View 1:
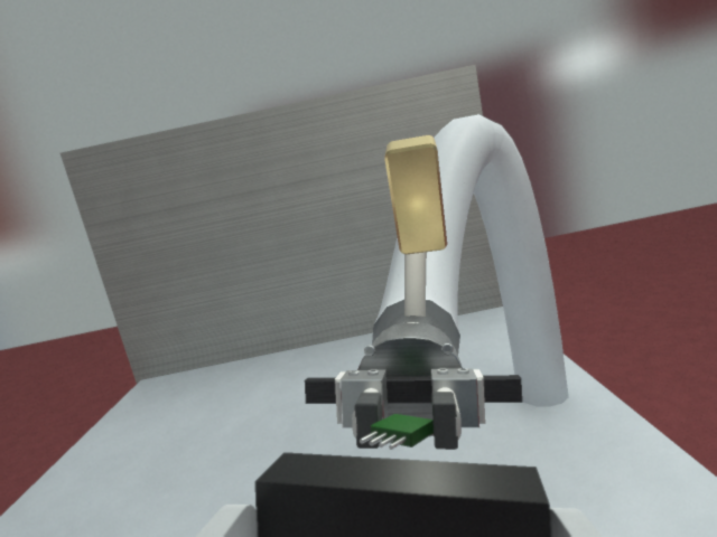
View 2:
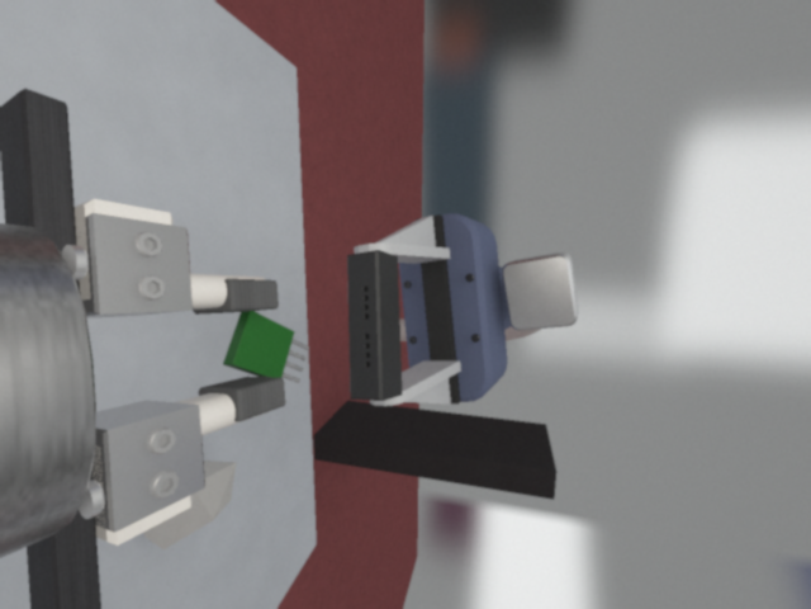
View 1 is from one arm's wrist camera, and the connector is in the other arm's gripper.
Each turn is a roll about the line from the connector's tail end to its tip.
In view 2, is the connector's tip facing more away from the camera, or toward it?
away
